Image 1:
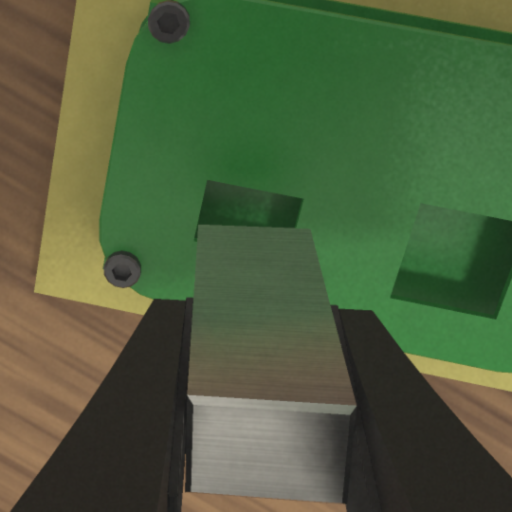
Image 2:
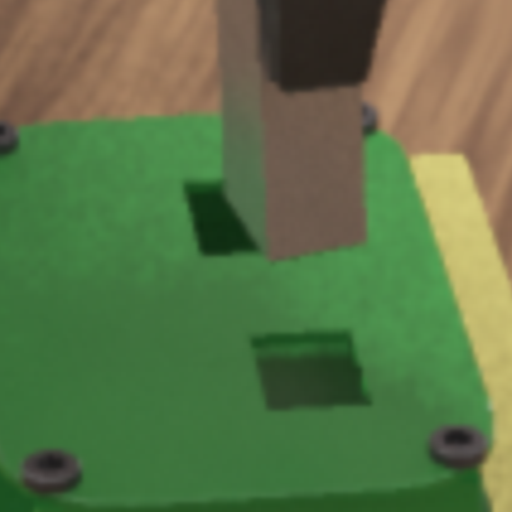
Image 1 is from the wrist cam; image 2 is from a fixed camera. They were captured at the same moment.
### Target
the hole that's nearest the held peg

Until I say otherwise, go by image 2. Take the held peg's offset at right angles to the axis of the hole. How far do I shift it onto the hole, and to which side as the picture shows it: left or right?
1.8 mm to the right
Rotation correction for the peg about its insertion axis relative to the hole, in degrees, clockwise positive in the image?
+9.9
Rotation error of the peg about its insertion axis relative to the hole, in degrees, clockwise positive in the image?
-9.9
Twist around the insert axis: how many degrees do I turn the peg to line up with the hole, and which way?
9.9°, clockwise
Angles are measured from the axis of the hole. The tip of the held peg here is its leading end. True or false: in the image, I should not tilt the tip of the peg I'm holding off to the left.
False
